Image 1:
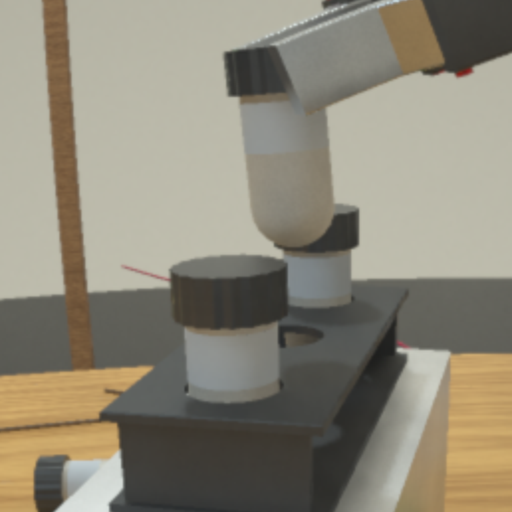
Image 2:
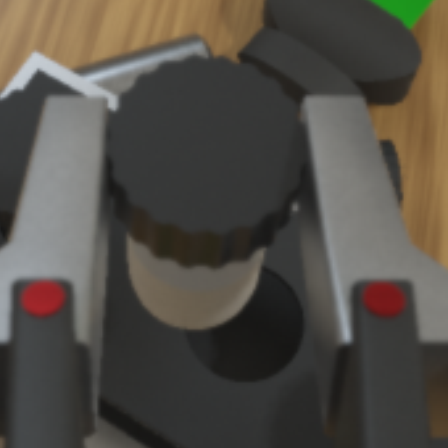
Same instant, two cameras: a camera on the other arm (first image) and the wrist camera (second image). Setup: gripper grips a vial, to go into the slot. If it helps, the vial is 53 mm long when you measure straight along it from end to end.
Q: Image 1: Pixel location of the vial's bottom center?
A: [296, 245]
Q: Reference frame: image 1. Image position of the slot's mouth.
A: [282, 335]
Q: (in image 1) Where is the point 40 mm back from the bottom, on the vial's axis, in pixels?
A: [281, 96]
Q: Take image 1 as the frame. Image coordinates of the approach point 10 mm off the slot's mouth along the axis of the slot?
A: [281, 301]
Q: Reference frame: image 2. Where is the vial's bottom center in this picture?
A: [191, 284]
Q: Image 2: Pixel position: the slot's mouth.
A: [244, 320]
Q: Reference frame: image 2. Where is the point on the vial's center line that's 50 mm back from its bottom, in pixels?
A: [205, 150]
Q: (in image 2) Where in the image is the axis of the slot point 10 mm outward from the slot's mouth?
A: [247, 306]
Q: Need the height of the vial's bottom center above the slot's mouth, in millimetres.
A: 28 mm
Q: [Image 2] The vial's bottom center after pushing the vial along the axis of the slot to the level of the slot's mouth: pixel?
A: [188, 328]
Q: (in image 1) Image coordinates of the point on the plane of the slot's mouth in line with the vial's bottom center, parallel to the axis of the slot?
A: [298, 345]
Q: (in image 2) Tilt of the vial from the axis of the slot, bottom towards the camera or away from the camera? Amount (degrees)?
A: Towards, 4°
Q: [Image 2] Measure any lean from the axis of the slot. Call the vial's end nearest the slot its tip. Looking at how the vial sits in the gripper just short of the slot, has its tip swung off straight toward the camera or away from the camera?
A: Its tip has swung 4° toward the camera.
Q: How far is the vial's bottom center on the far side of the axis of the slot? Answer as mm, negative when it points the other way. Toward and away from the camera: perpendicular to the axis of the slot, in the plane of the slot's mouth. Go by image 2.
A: -3
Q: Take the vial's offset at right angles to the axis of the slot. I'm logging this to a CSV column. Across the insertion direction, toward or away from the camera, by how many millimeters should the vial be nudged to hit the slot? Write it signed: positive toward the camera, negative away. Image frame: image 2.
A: -3
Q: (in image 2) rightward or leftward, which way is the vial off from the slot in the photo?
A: leftward
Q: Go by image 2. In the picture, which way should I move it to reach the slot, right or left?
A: right
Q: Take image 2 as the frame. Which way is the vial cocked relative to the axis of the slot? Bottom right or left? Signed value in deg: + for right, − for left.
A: 0
